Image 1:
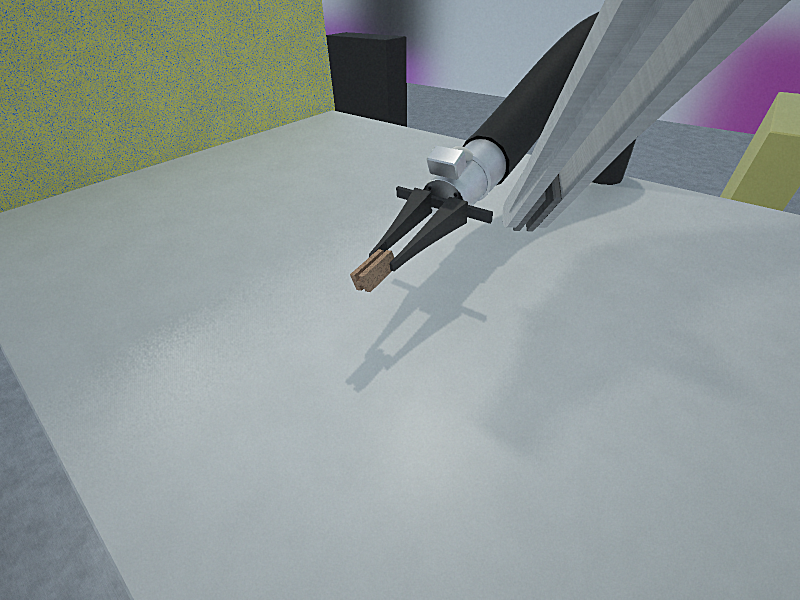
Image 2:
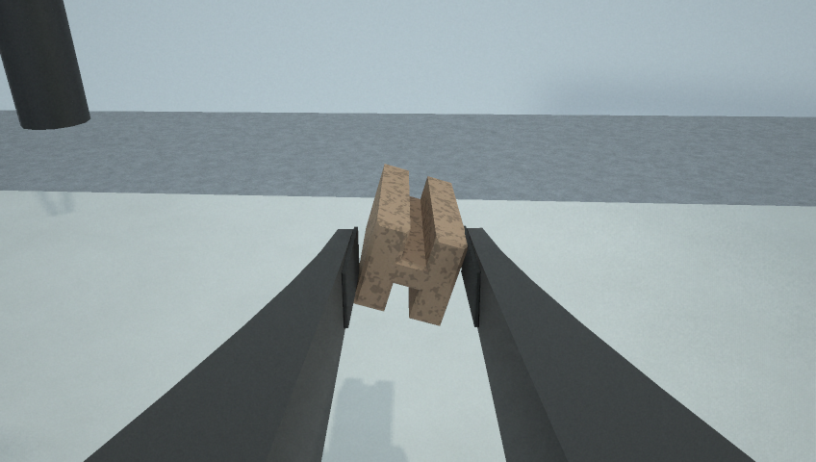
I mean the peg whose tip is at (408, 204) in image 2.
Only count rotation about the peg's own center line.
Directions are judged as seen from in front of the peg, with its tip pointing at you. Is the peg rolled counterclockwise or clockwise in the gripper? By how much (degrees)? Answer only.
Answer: 17.0° counterclockwise

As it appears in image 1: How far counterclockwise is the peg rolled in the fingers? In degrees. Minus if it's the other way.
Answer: 17.0

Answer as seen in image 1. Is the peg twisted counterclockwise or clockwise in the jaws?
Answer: counterclockwise
